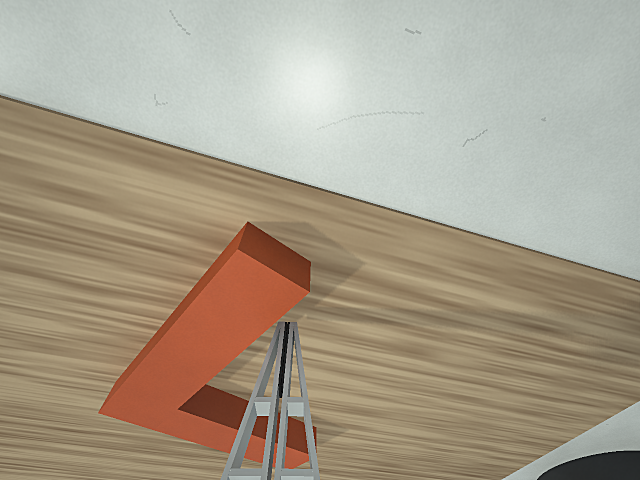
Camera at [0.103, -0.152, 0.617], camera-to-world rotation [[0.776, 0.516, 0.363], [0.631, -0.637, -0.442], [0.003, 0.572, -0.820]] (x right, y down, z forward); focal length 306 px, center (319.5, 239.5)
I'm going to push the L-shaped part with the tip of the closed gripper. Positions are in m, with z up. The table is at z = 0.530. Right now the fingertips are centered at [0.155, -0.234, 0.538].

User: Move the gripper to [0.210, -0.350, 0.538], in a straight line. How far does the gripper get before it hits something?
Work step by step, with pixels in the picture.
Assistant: Path of the gripper's tip: [287, 328] to [251, 459]
Height above the table: 0.008 m to 0.008 m
After 0.073 m, a finger hits the L-shaped part at [252, 435].
Answer: About 0.073 m

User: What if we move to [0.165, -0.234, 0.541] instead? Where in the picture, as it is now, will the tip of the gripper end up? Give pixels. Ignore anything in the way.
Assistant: [309, 344]
